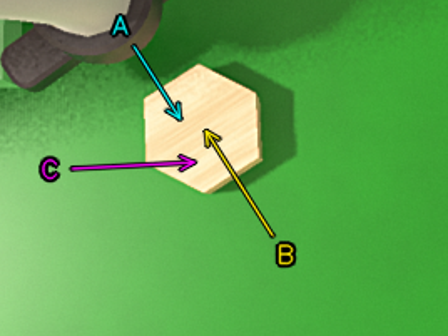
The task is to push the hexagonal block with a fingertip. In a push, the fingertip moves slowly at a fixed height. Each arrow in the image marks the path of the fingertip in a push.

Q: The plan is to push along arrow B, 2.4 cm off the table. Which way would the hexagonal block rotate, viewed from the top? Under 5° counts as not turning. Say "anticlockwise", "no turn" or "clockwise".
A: no turn

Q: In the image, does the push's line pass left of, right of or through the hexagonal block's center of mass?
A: Through it

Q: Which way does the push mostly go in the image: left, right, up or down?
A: up
